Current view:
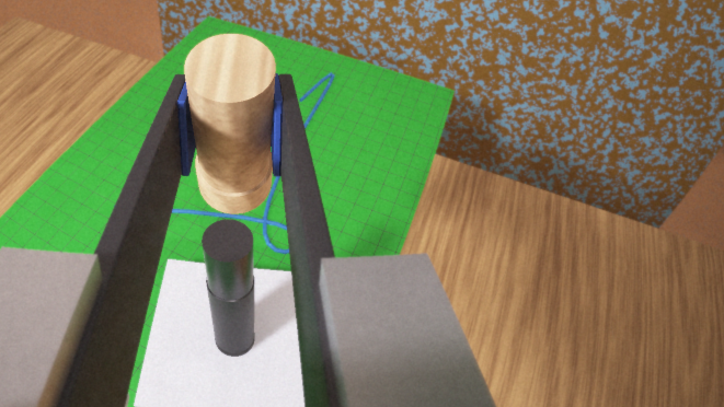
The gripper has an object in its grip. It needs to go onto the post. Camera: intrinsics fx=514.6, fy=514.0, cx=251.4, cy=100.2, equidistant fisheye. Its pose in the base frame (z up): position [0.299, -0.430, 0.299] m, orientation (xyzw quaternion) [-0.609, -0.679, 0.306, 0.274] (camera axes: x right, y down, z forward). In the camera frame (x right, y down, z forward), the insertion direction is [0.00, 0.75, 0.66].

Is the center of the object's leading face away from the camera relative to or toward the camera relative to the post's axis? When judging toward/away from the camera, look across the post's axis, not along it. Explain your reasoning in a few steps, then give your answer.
Leading end at (235, 181), post at (227, 239)
Gap along the axis ≈ 34.1 mm
Pushed straight on, it lands at (237, 235)
Its miss has a component of 3.6 px away from the camera
Scale that way ≈ 2.1 px/mm
Offset = 3.6 / 2.1 = 1.7 mm
Answer: Away
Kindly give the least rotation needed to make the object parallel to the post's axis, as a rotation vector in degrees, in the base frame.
[2, -11, 0]
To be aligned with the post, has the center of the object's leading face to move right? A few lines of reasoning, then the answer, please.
Leading end at (235, 181), post at (227, 239)
Gap along the axis ≈ 34.1 mm
Pushed straight on, it lands at (237, 235)
Its miss has a component of 9.8 px right
Scale that way ≈ 2.55 px/mm
Offset = 9.8 / 2.55 = 3.8 mm
Answer: No
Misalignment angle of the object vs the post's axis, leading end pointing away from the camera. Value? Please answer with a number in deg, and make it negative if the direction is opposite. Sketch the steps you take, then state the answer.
Leading end at (235, 181)
50 mm back along its center line: (230, 91)
If it were straight, that would be at (230, 65)
The difference has a component of 23.0 px toward the camera
At about 2.33 px/mm, that's 23.0 / 2.33 = 9.9 mm
Its tail end leans asin(9.9 / 50) = 11° that way, so its leading end points away from the camera
Answer: +11
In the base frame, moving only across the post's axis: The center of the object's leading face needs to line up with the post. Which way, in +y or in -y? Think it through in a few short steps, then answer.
Move right ≈ -3.8 mm, along [-0.18, 0.98, 0.00]
Move away from the camera ≈ -1.7 mm, along [-0.98, -0.18, 0.00]
y: -3.8 × 0.98 + -1.7 × -0.18 = -3.4 mm
Answer: -y
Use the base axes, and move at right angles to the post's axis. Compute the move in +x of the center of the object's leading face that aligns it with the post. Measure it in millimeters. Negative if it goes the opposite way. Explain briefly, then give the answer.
Move right ≈ -3.8 mm, along [-0.18, 0.98, 0.00]
Move away from the camera ≈ -1.7 mm, along [-0.98, -0.18, 0.00]
x: -3.8 × -0.18 + -1.7 × -0.98 = 2.4 mm
Answer: +2.4
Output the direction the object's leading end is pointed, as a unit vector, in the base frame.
[-0.20, -0.03, -0.98]
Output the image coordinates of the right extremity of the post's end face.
(253, 238)
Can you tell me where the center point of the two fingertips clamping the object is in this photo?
(233, 107)
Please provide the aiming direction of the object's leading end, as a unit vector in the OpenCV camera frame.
[-0.01, 0.60, 0.80]
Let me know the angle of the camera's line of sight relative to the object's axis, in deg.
28
